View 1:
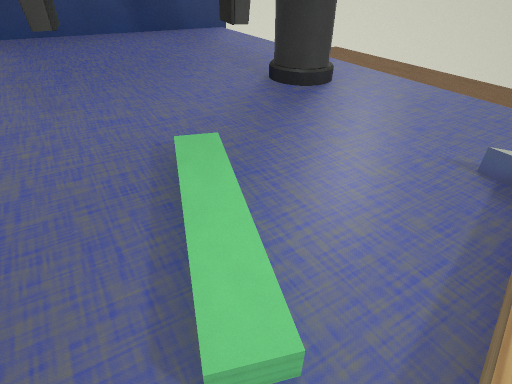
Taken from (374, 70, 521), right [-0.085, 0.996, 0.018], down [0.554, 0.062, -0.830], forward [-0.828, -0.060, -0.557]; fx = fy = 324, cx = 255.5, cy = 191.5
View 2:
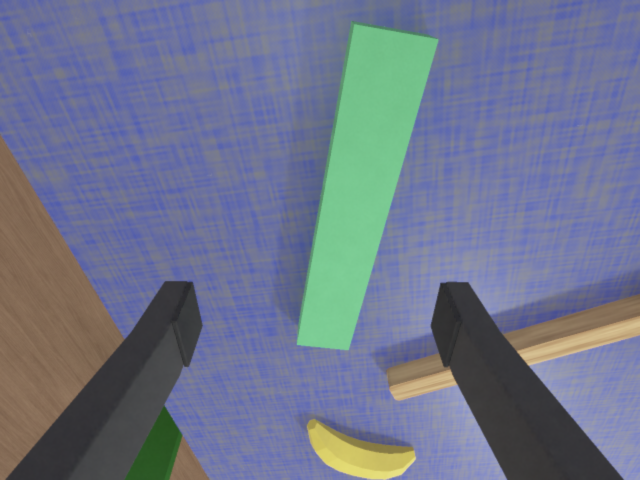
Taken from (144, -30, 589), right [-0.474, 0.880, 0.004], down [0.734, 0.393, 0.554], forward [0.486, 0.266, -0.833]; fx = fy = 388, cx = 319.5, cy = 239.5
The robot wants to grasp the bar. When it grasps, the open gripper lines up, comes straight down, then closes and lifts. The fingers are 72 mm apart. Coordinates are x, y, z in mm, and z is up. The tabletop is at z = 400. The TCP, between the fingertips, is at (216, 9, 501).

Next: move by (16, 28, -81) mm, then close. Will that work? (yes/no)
no
